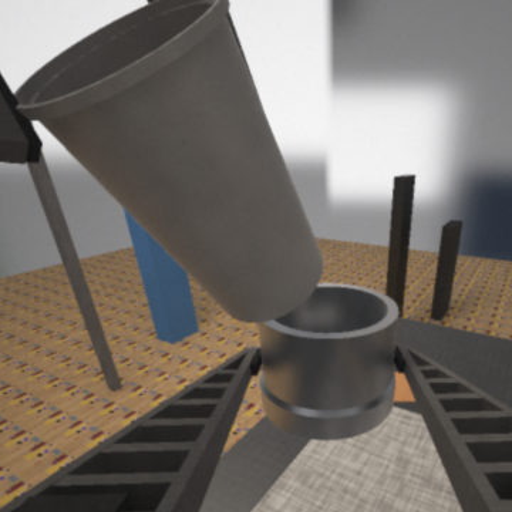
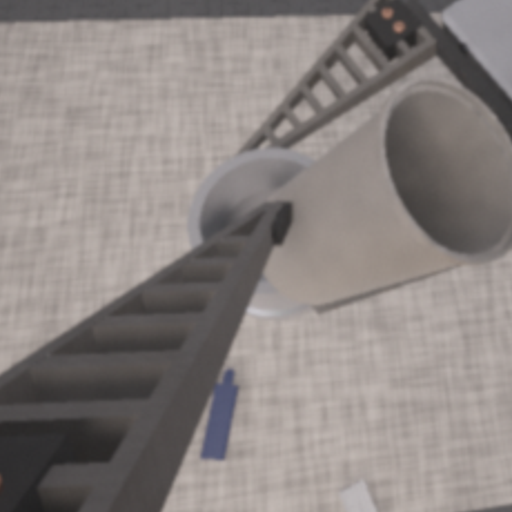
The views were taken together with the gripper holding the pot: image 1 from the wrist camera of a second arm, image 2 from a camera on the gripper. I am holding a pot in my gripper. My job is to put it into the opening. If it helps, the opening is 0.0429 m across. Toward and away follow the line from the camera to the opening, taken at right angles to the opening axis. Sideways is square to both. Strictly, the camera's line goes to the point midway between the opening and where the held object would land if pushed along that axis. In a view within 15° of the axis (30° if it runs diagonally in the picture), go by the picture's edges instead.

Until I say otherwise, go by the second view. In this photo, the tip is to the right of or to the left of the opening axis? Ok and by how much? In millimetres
right, 10.2 mm
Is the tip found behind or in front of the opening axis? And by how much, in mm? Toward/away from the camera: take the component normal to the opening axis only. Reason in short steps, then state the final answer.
The second view: tip at [311, 242], opening at [268, 216]
The first view: tip at [270, 276], opening at [328, 306]
Let g be the gap along the axis, d the offset away from the second view's camera, and s the offset to the right in the second view
s ≈ 10.2 mm
In the second view it looks -11.7 mm out along the axis: 0.37 g + 0.93 d - 0.07 s = -11.7
In the first view it looks 9.6 mm out along the axis: 0.92 g - 0.11 d - 0.37 s = 9.6
Solving: g = 12.5 mm, d = -16.8 mm
Final answer: in front, 16.8 mm
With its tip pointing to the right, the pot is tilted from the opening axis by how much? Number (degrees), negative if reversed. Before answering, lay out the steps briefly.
Tip at [311, 242]
50 mm back along its center line: [417, 188]
If it were straight, that would be at [297, 173]
The difference has a component of 113.3 px to the right
At about 4.36 px/mm, that's 113.3 / 4.36 = 26.0 mm
Its back end leans asin(26.0 / 50) = 31° that way, so its tip points to the left
Final answer: -31
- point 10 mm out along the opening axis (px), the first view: [328, 279]
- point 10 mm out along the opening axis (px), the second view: [264, 205]
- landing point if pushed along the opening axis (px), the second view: [313, 254]
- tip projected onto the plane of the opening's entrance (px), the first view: [273, 311]
